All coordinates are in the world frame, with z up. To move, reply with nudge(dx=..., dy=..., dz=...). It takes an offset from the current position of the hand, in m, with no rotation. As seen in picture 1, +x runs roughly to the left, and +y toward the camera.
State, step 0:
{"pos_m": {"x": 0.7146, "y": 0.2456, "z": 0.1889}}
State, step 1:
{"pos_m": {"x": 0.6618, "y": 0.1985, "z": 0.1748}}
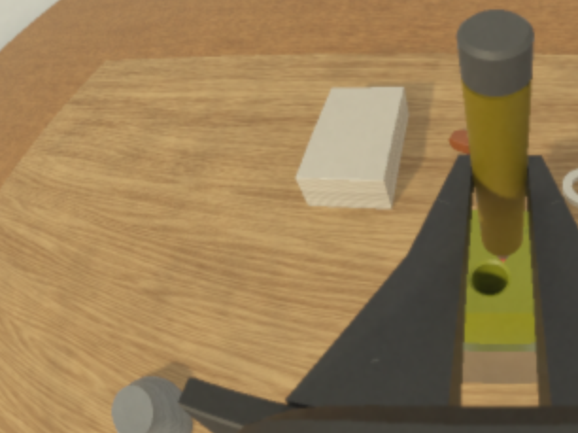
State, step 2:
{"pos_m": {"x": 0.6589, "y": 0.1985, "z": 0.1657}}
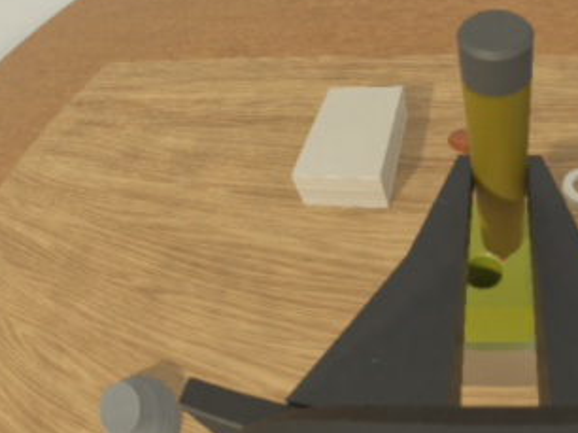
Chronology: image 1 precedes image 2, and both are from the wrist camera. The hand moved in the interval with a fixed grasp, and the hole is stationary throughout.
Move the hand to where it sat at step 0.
nudge(dx=0.0557, dy=0.0471, dz=0.0232)
